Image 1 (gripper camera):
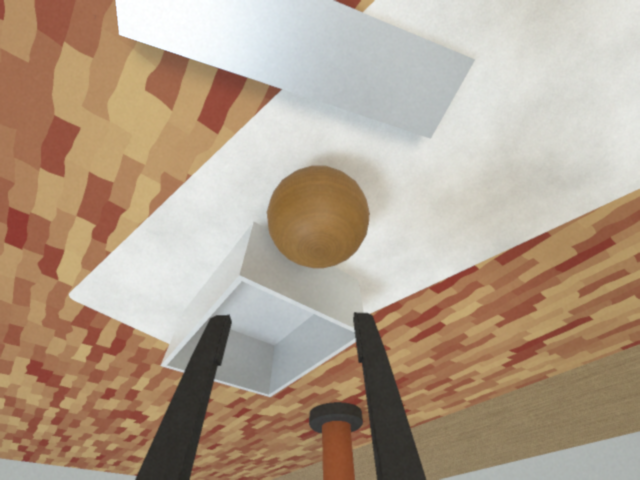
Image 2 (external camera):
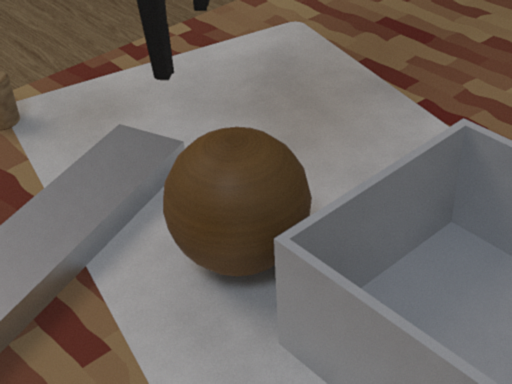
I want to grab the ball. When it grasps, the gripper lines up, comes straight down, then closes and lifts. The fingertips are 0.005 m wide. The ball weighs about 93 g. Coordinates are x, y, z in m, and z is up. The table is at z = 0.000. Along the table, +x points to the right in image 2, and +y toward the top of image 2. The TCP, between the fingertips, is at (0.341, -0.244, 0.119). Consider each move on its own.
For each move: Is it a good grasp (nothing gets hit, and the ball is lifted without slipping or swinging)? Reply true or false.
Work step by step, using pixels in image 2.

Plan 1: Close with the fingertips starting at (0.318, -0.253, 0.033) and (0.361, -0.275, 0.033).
Open fingertips: (151, 230) and (251, 263)
Their height above the table: 0.033 m
Way in: clear.
The fingers overlap it by 0.013 m from their tips.
They only catch its edge, so the first finger pushes it aside.
Answer: false

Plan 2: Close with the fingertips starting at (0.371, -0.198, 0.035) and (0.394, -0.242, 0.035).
Open fingertips: (272, 150) and (324, 205)
Their height above the table: 0.035 m
Way in: clear.
The fingers overlap it by 0.015 m from their tips.
They only catch its edge, so the first finger pushes it aside.
Answer: false
